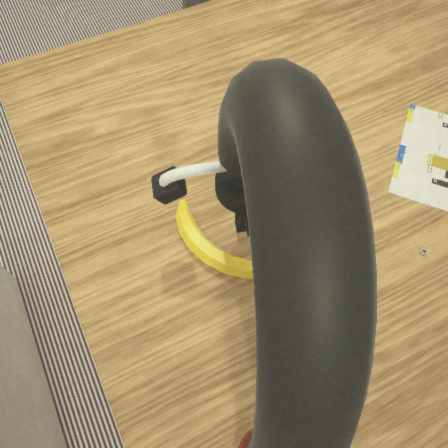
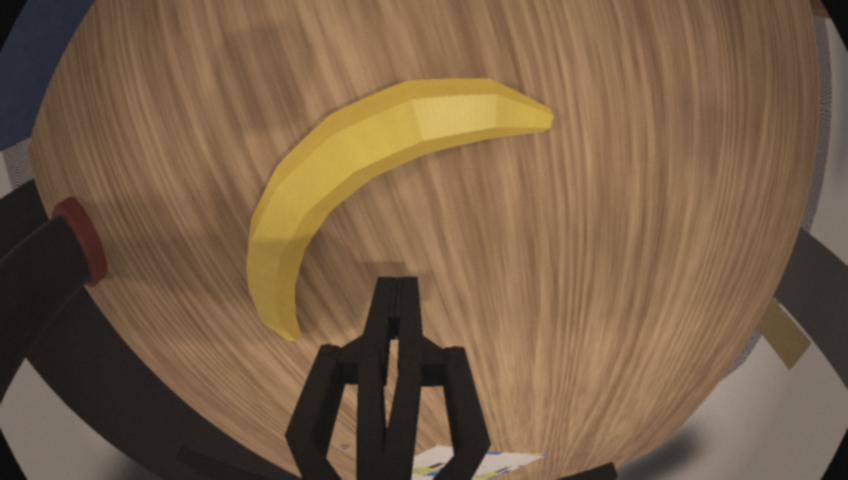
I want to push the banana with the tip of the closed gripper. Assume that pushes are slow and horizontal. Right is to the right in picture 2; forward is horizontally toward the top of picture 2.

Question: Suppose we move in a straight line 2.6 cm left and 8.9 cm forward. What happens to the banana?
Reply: It slides, and turns counterclockwise by about 20° (seen from above).
